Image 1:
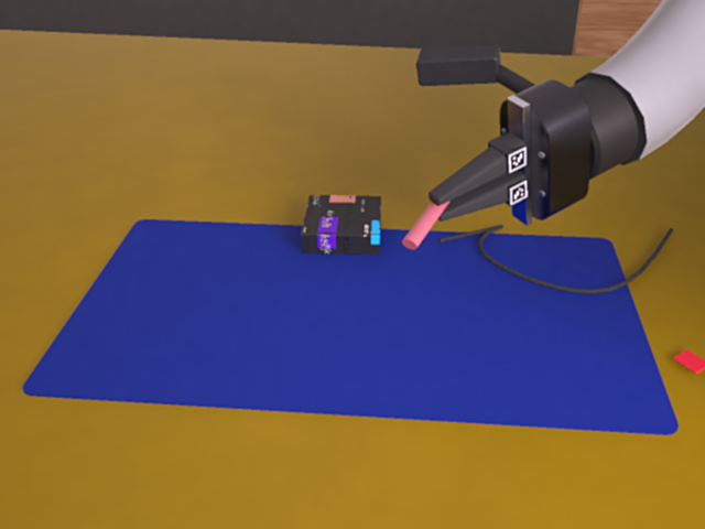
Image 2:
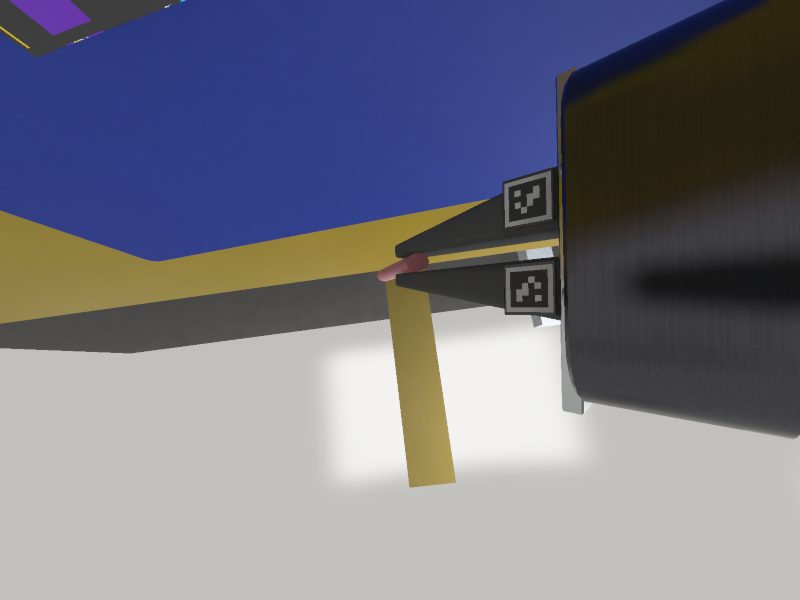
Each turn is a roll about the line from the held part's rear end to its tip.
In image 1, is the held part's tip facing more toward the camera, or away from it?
Toward
